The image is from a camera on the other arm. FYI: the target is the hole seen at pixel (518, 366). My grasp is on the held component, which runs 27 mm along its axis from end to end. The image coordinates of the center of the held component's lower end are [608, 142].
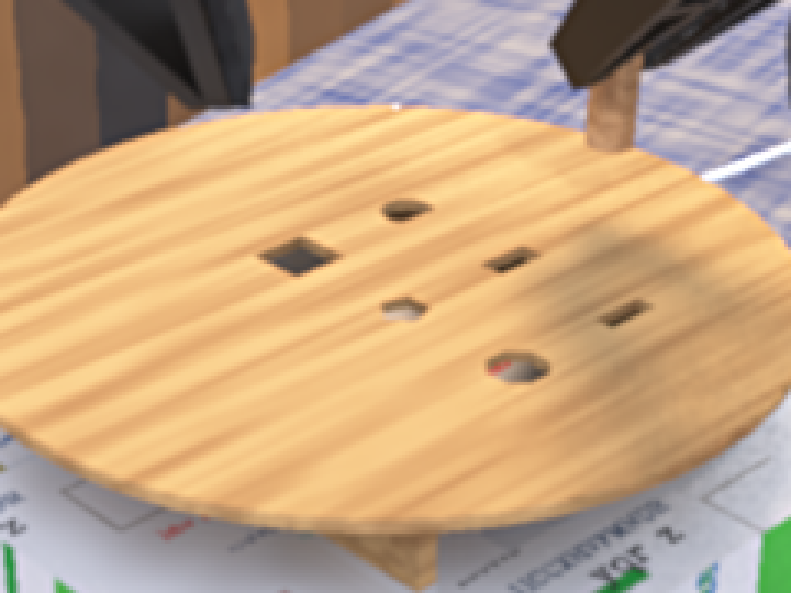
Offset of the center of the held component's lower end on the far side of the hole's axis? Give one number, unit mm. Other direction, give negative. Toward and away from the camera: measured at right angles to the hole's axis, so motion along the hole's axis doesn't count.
43

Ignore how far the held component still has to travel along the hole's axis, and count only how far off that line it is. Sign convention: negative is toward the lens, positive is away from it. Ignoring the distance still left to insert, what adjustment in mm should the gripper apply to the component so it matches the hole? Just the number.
-43

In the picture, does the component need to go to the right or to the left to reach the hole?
It needs to go to the left.

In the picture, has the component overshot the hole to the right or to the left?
It has overshot to the right.
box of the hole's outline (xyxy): [486, 350, 550, 383]
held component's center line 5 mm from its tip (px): [612, 108]
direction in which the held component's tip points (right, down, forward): [-0.07, 0.89, 0.44]
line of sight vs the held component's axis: 66°
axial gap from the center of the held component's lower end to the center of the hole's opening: 11 mm
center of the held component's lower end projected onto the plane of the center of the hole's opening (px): [604, 212]
